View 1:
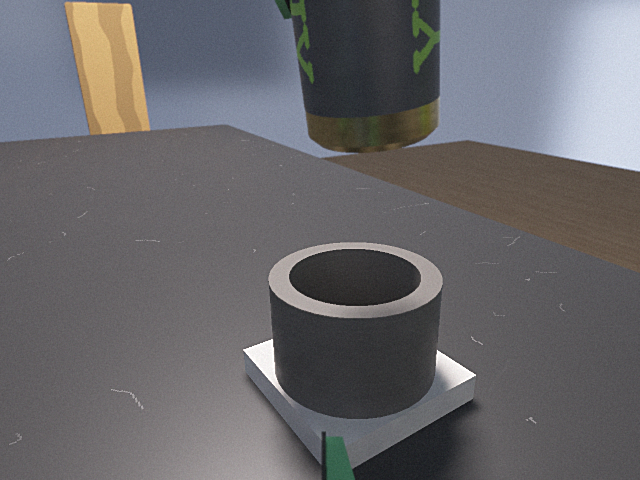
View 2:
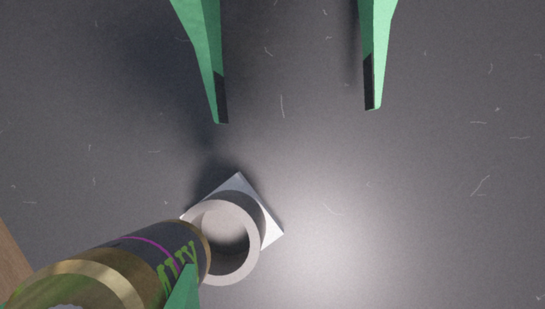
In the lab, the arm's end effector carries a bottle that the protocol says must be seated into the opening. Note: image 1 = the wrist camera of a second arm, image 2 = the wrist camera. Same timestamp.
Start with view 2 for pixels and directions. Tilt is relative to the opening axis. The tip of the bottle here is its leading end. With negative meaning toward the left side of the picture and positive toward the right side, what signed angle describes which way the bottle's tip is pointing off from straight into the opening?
-5°
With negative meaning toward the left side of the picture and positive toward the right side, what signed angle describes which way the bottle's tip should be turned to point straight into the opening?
+5°
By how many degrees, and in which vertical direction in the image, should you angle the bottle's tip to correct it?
8° up
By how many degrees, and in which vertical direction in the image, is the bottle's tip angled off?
8° down
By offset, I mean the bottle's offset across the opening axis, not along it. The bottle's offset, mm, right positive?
-4 mm
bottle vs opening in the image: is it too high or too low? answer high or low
high
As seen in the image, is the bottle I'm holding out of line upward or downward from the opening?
upward
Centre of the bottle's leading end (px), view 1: (373, 134)
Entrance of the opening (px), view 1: (354, 273)
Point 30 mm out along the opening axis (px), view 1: (355, 175)
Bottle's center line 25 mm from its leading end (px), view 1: (365, 21)
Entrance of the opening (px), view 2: (216, 243)
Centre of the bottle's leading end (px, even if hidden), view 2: (174, 256)
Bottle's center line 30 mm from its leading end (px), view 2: (135, 288)
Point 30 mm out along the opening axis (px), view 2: (197, 268)
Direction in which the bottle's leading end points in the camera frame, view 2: [0.00, 0.09, 1.00]
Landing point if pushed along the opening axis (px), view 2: (209, 223)
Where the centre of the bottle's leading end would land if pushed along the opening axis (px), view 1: (370, 291)
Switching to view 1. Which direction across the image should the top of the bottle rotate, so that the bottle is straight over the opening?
Right
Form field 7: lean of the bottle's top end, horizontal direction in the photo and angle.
Left, 5°
